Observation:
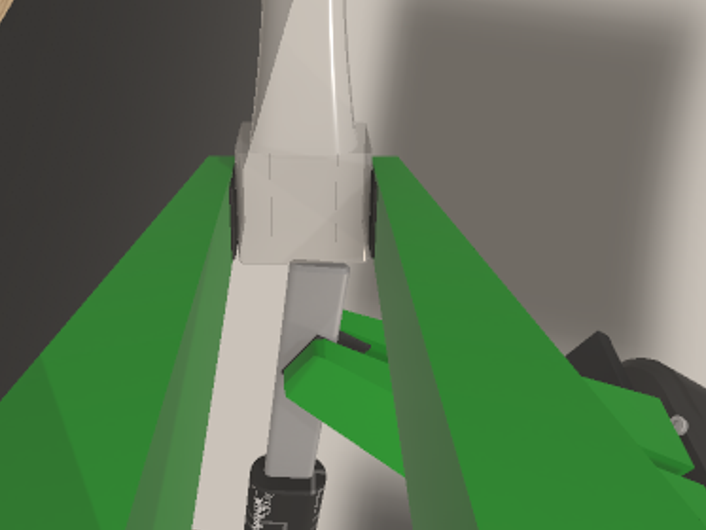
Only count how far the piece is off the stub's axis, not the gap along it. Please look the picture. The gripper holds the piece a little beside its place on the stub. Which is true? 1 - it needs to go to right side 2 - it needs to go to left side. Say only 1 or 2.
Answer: 1
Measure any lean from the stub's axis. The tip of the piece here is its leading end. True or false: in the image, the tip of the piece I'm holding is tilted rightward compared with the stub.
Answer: True
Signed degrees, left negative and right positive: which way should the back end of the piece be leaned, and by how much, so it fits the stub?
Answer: +7°
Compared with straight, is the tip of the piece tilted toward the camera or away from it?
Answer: The tip is tilted 9° toward the camera.
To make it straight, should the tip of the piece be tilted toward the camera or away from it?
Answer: The tip should be tilted 9° away from the camera.
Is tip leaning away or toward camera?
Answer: toward
